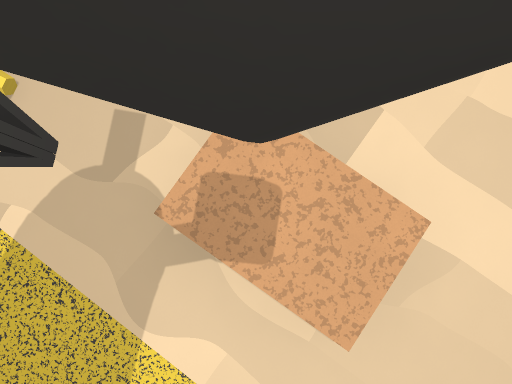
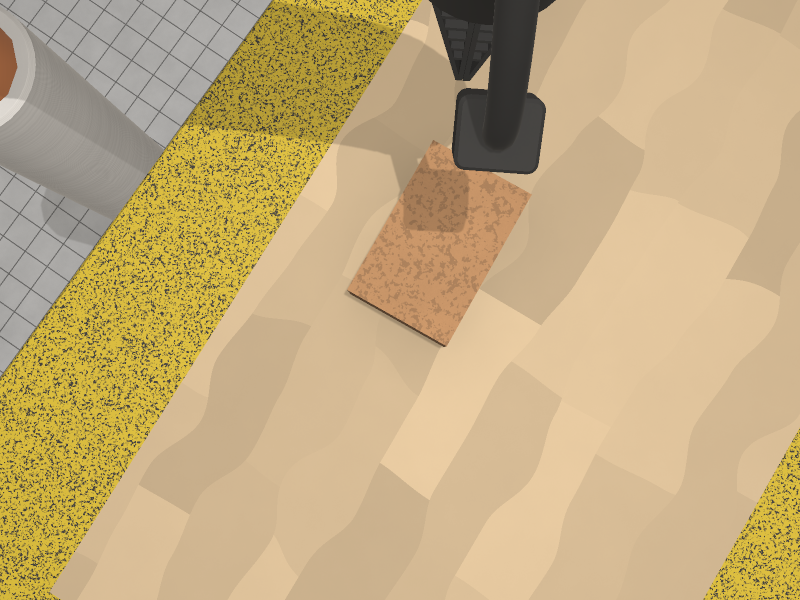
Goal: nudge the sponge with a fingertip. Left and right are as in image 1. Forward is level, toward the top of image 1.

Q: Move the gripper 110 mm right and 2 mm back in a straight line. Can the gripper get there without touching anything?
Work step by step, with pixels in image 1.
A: Path of the gripper's tip: (39, 151) to (404, 157)
Height above the table: 84 mm to 84 mm
Nothing is in the way.
Answer: Yes
